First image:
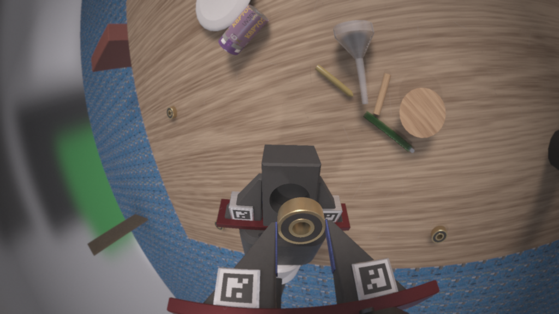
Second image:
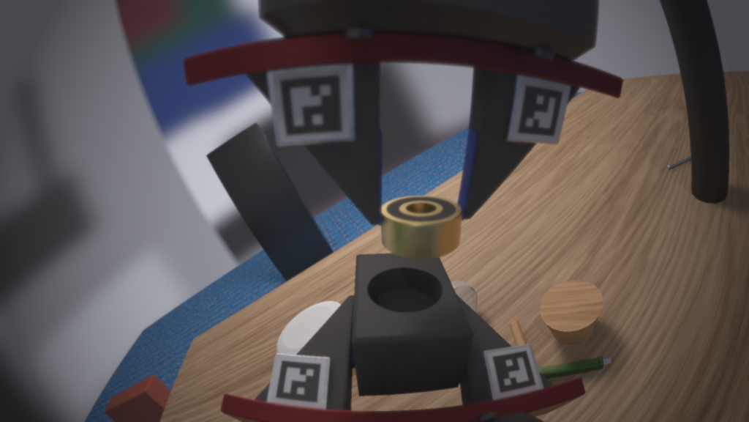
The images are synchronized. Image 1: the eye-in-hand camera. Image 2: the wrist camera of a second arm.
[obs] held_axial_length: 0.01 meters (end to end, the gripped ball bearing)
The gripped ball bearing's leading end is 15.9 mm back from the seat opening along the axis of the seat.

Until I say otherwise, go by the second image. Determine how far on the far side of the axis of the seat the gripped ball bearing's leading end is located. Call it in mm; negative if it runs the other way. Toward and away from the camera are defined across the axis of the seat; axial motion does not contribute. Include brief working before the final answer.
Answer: The second image: leading end at [420, 238], seat at [405, 287]
The first image: leading end at [300, 215], seat at [289, 200]
Let g be the gap along the axis, d the offset away from the second image's camera, and s the offset to the right in the second image
s ≈ 4.2 mm
In the second image it looks 14.6 mm out along the axis: 0.8 g + 0.6 d - 0.02 s = 14.6
In the first image it looks 8.1 mm out along the axis: 0.6 g - 0.77 d + 0.22 s = 8.1
Solving: g = 16.0 mm, d = 3.1 mm
Answer: 3.1
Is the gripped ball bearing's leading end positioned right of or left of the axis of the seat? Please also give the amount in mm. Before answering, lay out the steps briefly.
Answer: Leading end at [420, 238], seat at [405, 287]
Gap along the axis ≈ 15.9 mm
Pushed straight in, it lands at [418, 282]
Its miss has a component of 13.1 px right
Scale that way ≈ 3.11 px/mm
Offset = 13.1 / 3.11 = 4.2 mm
Answer: 4.2 mm right
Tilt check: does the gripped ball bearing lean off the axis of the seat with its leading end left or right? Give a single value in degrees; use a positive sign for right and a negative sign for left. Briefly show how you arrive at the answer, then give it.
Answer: Leading end at [420, 238]
10 mm back along its center line: [421, 207]
If it were straight, that would be at [422, 207]
The difference has a component of 1.0 px left
At about 3.5 px/mm, that's 1.0 / 3.5 = 0.3 mm
Its back end leans asin(0.3 / 10) = 2° that way, so its leading end points right
Answer: 2
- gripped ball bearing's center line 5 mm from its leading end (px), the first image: [301, 222]
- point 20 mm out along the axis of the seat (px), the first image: [291, 224]
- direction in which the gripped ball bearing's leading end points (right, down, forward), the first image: [0.02, -0.43, 0.90]
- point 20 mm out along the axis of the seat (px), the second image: [406, 230]
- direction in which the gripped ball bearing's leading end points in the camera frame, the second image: [0.05, 0.93, 0.36]
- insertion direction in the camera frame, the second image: [0.02, 0.93, 0.36]
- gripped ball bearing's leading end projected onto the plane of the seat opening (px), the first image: [298, 197]
